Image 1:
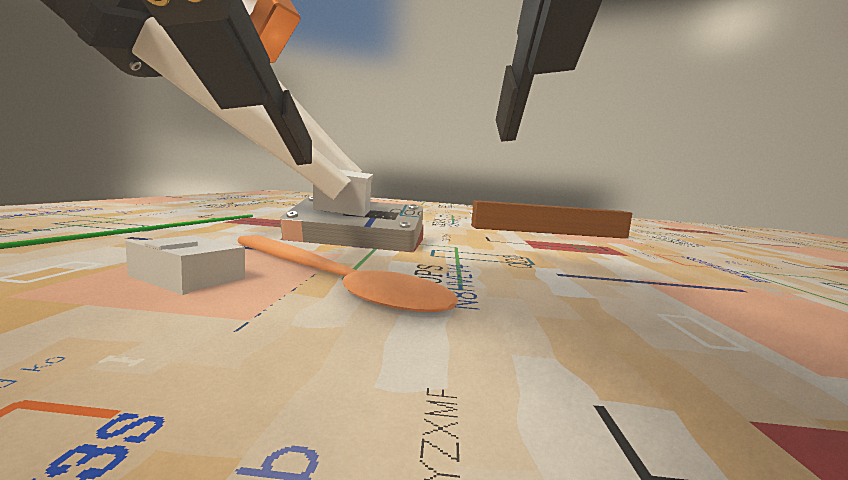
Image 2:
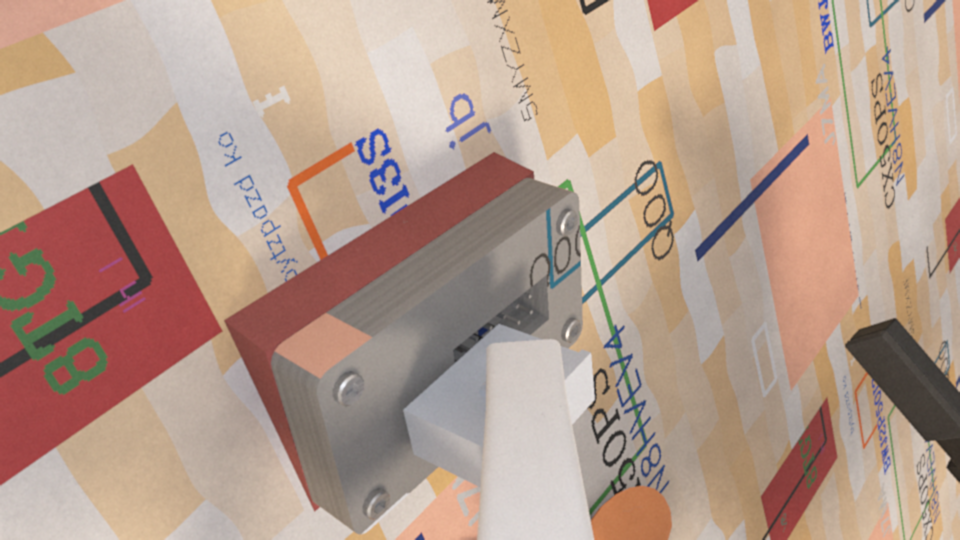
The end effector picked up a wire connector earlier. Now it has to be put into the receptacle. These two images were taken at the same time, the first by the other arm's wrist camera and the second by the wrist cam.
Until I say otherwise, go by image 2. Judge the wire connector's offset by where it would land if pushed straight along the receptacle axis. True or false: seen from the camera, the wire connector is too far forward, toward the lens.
True
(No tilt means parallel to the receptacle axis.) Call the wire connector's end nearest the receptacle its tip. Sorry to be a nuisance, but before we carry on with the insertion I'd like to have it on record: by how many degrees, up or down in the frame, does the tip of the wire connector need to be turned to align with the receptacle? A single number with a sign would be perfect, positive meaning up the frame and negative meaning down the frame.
+4°
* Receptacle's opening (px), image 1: (371, 214)
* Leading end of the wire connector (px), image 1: (342, 210)
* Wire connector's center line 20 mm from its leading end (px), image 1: (342, 174)
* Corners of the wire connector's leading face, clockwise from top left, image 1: (313, 209), (320, 204), (369, 211), (364, 217)
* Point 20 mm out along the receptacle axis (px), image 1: (370, 178)
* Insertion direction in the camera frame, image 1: [-0.04, 0.91, 0.41]
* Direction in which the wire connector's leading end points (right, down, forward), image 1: [-0.10, 0.92, 0.37]
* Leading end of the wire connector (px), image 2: (456, 386)
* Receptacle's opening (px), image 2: (504, 333)
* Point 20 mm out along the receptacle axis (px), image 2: (587, 371)
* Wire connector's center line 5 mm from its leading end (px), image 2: (477, 395)
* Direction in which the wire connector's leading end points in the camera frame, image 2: [-0.78, -0.25, 0.57]
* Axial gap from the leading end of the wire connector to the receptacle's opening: 1.2 mm
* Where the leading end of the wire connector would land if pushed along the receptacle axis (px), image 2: (452, 383)
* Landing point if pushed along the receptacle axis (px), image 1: (342, 212)
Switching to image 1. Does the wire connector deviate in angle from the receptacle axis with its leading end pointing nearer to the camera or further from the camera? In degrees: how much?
Nearer, 2°
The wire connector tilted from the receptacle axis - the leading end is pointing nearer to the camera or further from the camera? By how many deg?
Nearer, 2°
